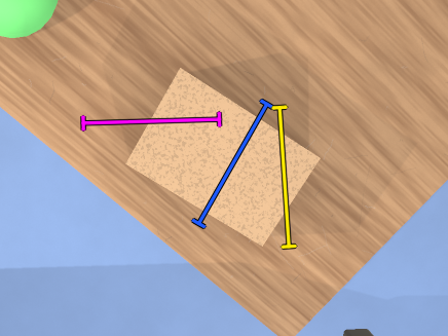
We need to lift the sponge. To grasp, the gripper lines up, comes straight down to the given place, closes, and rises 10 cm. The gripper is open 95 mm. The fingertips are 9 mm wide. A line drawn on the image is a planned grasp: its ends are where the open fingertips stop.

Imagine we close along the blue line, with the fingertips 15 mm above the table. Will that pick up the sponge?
Yes
